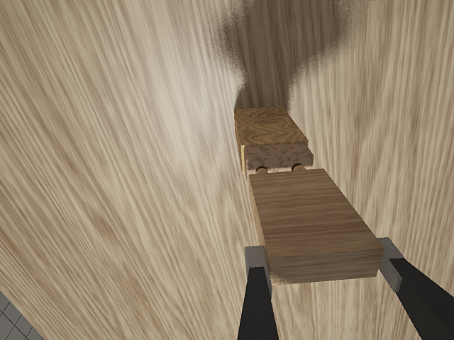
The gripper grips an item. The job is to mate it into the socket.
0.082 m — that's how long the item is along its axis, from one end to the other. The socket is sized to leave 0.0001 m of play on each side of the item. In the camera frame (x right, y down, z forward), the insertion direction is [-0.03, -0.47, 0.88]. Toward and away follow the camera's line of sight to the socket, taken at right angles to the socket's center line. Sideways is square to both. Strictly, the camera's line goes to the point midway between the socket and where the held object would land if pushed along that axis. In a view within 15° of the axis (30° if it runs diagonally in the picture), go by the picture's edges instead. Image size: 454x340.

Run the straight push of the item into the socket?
No. Move the item 4 mm farther from the camera. Then slide it straight in.
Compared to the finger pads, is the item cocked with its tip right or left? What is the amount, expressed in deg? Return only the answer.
Left, 1°
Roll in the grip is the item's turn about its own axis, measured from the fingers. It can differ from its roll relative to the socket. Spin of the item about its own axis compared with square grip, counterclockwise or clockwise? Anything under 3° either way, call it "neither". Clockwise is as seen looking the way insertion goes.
neither
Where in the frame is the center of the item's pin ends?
[280, 171]
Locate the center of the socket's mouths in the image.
[279, 169]
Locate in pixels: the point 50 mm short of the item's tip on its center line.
[302, 218]
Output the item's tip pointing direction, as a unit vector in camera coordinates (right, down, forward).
[-0.04, -0.47, 0.88]
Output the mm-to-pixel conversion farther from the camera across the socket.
1.2
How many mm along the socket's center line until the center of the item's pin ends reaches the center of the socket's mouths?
9 mm
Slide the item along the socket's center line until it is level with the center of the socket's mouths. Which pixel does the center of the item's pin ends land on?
[277, 165]
